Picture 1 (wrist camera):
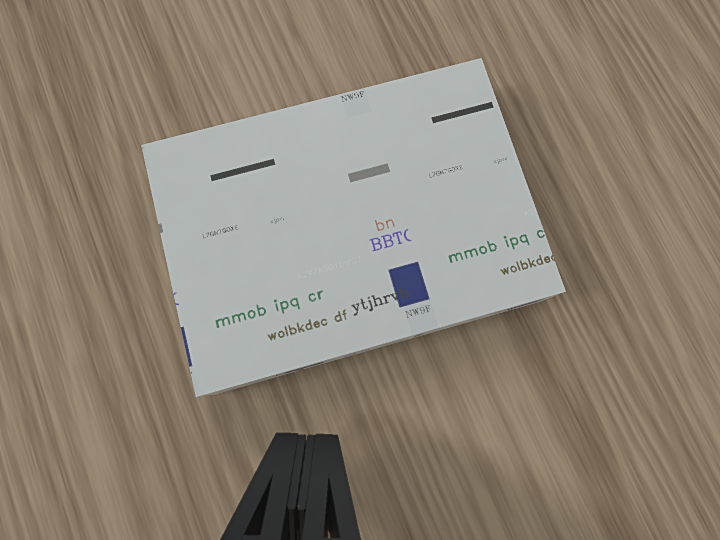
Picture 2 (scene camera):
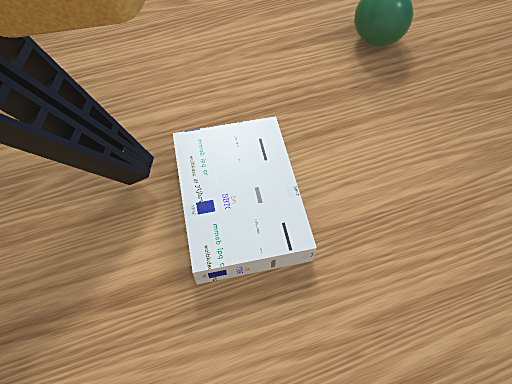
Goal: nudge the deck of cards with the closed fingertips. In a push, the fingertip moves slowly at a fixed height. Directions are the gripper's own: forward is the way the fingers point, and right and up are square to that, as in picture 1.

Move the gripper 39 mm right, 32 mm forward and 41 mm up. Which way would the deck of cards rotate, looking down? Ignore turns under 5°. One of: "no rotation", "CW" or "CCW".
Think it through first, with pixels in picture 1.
The push goes from (307, 461) to (486, 226).
In picture 1, it goes mostly up.
The center of mass is at (348, 226).
The push's line passes right of the center of mass.
Pushing up, right of the center of mass, turns it counterclockwise.
Answer: CCW
